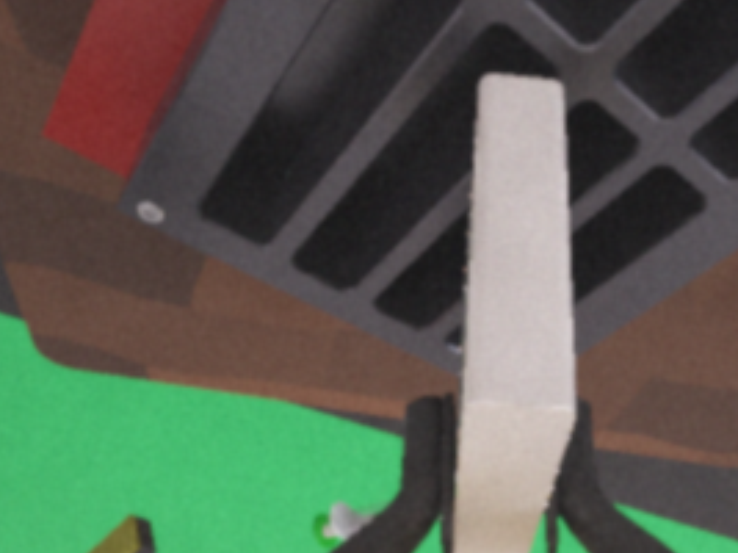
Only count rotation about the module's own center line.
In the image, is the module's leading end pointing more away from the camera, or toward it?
Away
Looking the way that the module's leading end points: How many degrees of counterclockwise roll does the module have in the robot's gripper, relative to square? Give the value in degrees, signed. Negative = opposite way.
-6
